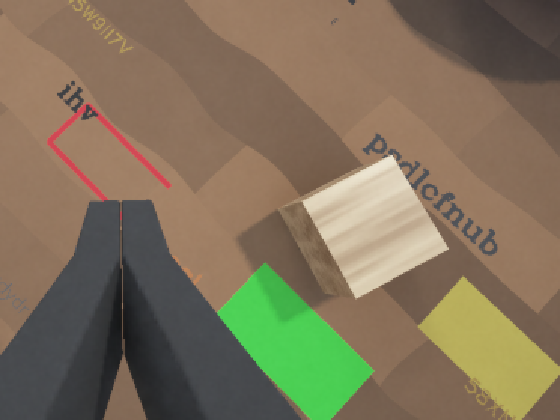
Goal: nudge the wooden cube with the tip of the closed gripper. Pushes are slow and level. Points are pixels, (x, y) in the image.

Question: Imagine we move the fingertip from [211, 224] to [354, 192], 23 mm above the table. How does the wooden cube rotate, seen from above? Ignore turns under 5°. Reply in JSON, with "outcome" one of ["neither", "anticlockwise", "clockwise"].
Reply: {"outcome": "clockwise"}
